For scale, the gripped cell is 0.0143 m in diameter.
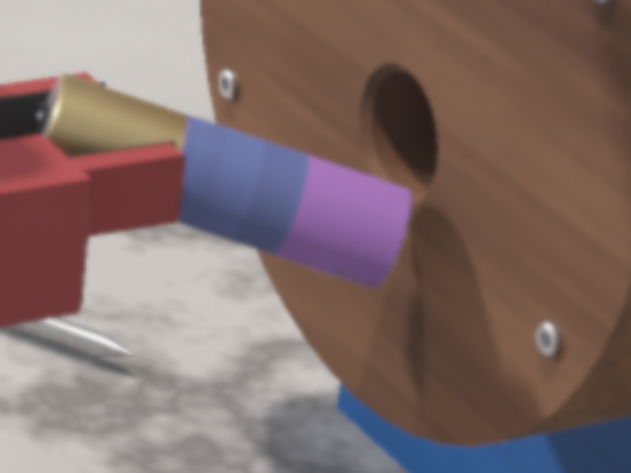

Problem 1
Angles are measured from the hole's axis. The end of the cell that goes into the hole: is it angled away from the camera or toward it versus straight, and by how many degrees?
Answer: Toward the camera, 17.7°

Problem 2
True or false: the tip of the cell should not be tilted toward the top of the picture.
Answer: False

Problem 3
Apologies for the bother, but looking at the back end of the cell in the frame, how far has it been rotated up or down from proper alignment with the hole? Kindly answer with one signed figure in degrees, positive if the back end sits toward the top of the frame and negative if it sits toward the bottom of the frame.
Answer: +27.6°

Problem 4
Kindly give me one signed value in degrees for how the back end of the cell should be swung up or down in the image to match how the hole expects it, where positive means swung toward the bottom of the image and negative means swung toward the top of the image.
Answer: +27.6°

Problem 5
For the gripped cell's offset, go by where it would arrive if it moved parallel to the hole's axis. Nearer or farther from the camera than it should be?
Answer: nearer

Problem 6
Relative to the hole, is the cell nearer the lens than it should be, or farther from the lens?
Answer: Nearer

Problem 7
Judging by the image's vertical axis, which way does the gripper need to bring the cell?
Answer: Up

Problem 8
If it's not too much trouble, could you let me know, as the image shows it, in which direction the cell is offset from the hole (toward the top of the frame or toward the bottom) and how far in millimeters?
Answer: Toward the bottom of the frame, 14.0 mm
